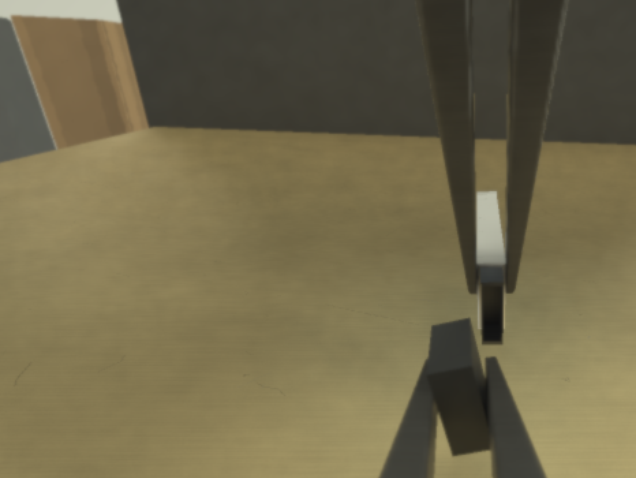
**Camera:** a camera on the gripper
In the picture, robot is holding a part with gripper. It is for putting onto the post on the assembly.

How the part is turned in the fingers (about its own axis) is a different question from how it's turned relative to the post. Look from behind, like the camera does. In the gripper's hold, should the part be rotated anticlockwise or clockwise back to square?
It should be rotated clockwise by 11 degrees.
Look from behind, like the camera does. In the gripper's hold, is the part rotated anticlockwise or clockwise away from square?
It's rotated anticlockwise by 11 degrees.
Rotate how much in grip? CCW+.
-11°
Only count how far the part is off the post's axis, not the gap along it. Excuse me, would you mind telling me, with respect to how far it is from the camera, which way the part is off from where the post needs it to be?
Too far from the camera
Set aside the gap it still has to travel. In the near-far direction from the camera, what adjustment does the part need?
Move it nearer the camera.
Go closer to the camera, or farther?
Closer.
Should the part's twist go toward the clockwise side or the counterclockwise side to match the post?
clockwise
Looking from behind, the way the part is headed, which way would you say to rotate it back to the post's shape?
Clockwise.
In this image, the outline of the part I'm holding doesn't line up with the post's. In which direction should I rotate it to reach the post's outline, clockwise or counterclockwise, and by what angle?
Clockwise, 11°.
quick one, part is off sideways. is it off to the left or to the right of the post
to the left
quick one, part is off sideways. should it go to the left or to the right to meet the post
to the right
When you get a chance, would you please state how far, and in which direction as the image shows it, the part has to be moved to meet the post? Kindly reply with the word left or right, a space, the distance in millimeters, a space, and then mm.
right 9.5 mm
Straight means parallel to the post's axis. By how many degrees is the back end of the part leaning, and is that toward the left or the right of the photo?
2°, toward the right.
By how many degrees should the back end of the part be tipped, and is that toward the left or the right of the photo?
2°, toward the left.
